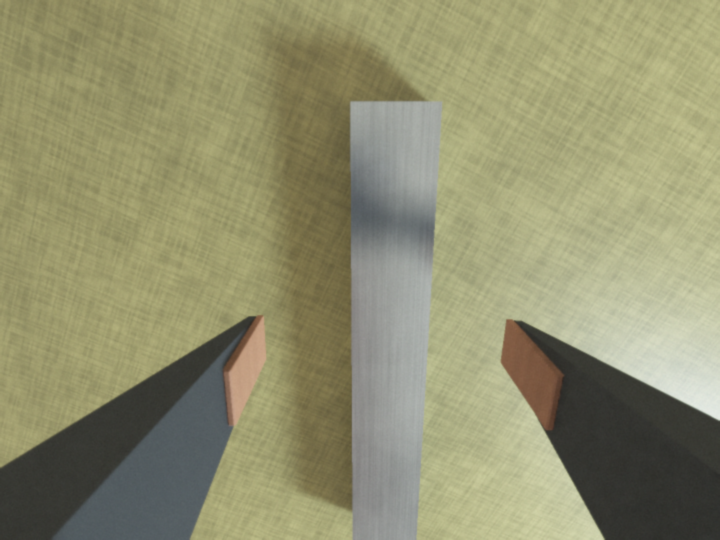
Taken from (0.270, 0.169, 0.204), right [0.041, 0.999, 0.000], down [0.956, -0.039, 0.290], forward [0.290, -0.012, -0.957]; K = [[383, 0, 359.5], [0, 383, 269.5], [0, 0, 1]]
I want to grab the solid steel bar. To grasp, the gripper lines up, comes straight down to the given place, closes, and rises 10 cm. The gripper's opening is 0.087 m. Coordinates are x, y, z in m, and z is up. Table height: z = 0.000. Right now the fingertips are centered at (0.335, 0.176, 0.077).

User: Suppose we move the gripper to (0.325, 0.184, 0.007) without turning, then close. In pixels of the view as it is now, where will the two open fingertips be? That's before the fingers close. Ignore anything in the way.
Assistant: (310, 260) and (473, 263)

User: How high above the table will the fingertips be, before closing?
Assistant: 0.007 m

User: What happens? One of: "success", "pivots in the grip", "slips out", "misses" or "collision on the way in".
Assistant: pivots in the grip

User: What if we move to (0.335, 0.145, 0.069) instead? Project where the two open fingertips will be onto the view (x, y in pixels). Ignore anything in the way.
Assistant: (192, 329) and (416, 332)

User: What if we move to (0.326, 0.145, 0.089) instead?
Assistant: (161, 332) and (424, 336)

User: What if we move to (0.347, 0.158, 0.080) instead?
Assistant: (219, 372) and (455, 376)

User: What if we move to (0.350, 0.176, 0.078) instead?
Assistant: (269, 375) and (500, 379)

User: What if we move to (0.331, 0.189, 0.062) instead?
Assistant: (305, 309) and (523, 312)

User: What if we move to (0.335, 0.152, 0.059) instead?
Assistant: (218, 318) and (429, 322)

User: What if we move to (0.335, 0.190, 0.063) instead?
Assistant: (310, 319) and (526, 322)
